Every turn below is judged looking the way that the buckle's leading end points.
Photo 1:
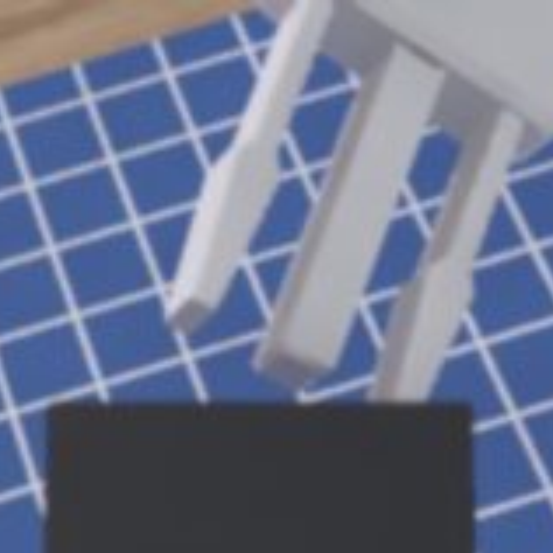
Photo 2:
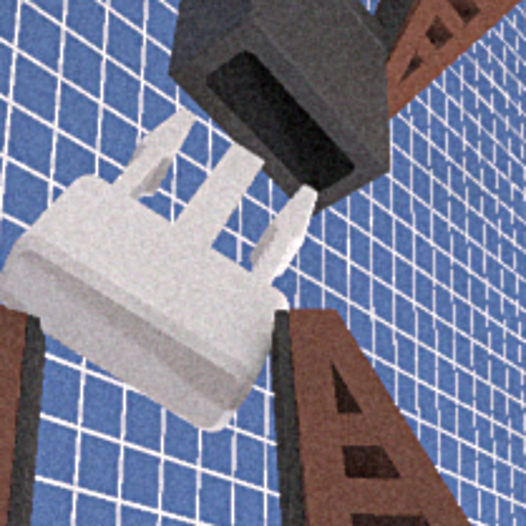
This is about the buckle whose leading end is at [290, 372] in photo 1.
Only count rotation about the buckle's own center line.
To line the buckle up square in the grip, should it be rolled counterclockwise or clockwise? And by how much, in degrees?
26 degrees counterclockwise
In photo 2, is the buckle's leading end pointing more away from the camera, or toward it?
away
